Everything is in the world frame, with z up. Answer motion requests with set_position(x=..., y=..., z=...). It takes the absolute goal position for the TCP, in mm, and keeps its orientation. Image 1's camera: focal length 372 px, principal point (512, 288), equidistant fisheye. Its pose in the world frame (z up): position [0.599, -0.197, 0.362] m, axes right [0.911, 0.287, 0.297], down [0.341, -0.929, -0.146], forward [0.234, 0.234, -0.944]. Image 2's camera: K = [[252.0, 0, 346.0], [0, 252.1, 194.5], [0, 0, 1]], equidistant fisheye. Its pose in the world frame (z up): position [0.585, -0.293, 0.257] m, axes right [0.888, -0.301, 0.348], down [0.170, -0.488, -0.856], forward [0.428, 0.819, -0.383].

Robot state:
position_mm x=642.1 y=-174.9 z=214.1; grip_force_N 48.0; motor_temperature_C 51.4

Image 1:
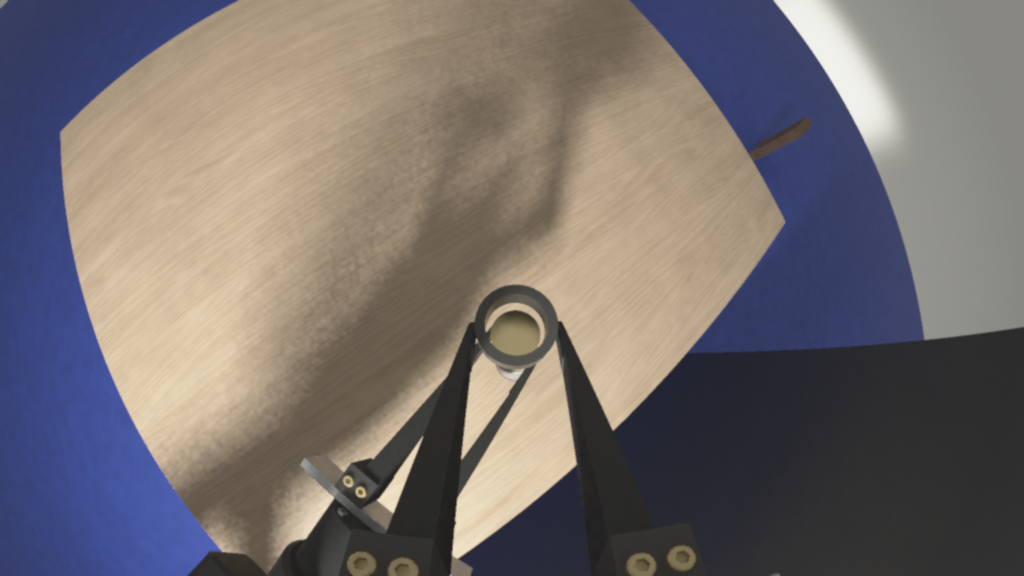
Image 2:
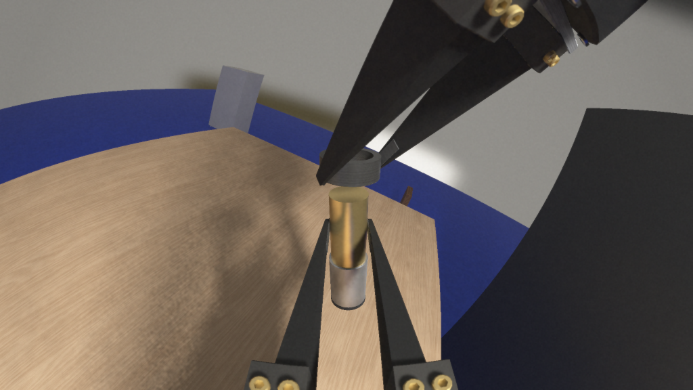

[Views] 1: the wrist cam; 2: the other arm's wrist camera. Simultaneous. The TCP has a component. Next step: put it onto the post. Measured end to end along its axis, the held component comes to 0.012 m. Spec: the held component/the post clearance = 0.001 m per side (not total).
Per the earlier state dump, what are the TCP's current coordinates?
x=642.1 y=-174.9 z=214.1

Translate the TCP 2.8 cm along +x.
set_position(x=670.1, y=-174.9, z=214.1)
